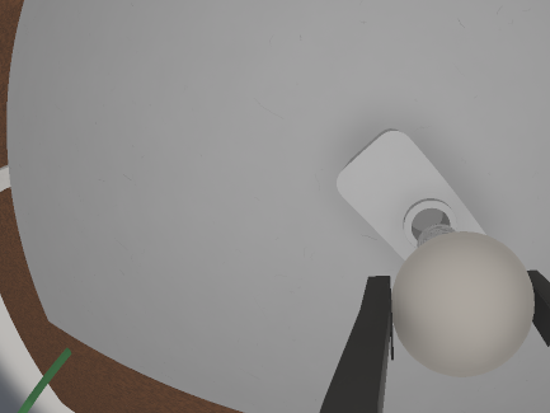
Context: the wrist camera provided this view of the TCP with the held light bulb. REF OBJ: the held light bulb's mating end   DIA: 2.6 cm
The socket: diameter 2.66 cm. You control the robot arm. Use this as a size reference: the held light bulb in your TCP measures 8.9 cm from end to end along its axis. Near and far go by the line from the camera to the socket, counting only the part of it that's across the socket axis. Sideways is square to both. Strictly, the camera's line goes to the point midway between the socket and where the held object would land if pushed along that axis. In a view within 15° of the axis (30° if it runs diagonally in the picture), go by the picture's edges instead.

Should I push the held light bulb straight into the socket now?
Yes. It's lined up and straight, so guide it straight in.
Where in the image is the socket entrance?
(431, 227)
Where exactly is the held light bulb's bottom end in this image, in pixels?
(438, 243)
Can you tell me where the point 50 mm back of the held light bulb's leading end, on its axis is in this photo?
(457, 290)
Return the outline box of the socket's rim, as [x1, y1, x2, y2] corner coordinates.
[411, 208, 450, 245]
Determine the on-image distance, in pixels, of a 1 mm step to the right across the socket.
1.5
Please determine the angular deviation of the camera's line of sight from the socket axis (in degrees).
23°
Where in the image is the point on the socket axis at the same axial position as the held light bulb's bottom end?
(438, 243)
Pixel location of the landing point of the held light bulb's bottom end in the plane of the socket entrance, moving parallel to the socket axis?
(430, 226)
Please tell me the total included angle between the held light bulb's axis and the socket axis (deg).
0°
